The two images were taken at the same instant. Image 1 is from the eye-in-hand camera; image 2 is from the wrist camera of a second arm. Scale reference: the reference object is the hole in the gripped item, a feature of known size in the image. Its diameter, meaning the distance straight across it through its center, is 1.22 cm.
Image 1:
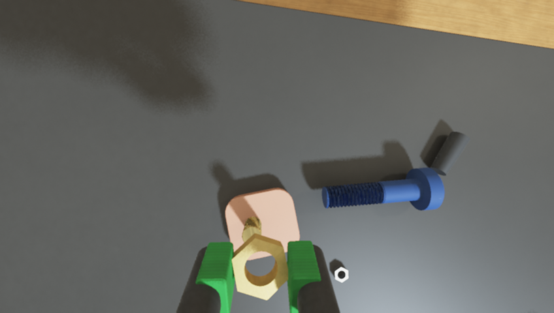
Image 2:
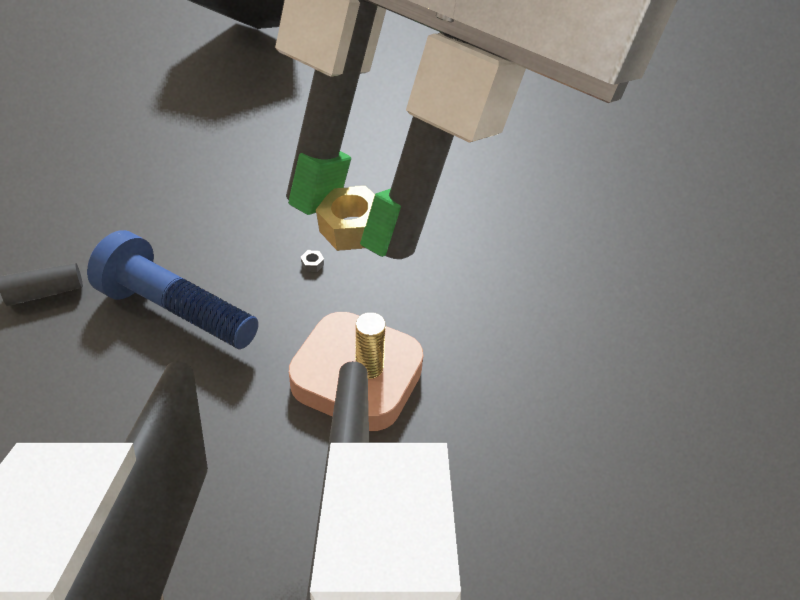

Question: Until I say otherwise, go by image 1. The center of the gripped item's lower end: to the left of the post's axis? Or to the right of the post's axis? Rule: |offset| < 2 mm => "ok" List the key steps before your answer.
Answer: Leading end at x=260, y=260, post at x=251, y=236
Gap along the axis ≈ 49.1 mm
Pushed straight on, it lands at x=260, y=228
Its miss has a component of 8.2 px right
Scale that way ≈ 1.68 px/mm
Offset = 8.2 / 1.68 = 4.9 mm
So: right
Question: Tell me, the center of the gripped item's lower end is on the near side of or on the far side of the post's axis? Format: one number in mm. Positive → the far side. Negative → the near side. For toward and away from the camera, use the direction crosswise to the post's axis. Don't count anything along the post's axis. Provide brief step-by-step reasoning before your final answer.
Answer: Image 1: leading end at x=260, y=260, post at x=251, y=236
Image 2: leading end at x=352, y=229, post at x=370, y=323
Let g be the gap along the axis, d the offset away from image 1's camera, and s the offset to the right in image 1
s ≈ 4.8 mm
In image 1 it looks 8.7 mm out along the axis: 0.28 g + 0.96 d - 0.05 s = 8.7
In image 2 it looks 31.3 mm out along the axis: 0.65 g + 0.58 d + 0.5 s = 31.3
Solving: g = 48.9 mm, d = -4.9 mm
So: -4.9
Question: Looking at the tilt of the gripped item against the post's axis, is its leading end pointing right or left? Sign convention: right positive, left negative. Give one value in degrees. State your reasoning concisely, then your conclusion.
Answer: Leading end at x=260, y=260
10 mm back along its center line: x=261, y=268
If it were straight, that would be at x=259, y=270
The difference has a component of 1.0 px right
At about 2.75 px/mm, that's 1.0 / 2.75 = 0.4 mm
Its rear end leans asin(0.4 / 10) = 2° that way, so its leading end points left
So: -2
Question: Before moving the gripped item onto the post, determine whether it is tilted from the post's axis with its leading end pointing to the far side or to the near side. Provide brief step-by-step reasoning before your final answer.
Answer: If it were straight, the gripped item would be seen about 21° from end-on
It's seen about 16° from end-on
Its rear end leans 21 - 16 = 5° to the near side, so its leading end points to the far side
So: far side
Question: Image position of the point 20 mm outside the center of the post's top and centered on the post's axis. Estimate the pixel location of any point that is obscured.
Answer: x=250, y=247
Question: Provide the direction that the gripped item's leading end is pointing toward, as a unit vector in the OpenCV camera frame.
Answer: [-0.10, 0.10, 0.99]
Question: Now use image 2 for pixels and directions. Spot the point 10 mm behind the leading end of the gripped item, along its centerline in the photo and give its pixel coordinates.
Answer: x=349, y=207
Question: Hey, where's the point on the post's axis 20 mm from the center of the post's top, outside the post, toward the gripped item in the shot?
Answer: x=371, y=288
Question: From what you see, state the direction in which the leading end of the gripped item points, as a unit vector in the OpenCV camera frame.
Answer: [0.03, 0.64, 0.77]
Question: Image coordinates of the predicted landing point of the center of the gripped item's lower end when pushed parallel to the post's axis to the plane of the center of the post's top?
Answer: x=352, y=324
